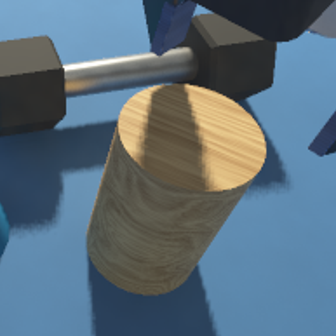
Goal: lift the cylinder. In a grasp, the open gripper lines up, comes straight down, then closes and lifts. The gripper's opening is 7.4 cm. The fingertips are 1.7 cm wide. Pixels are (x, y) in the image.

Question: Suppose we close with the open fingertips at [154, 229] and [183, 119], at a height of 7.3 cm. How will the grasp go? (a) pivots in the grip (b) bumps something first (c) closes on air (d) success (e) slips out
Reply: d
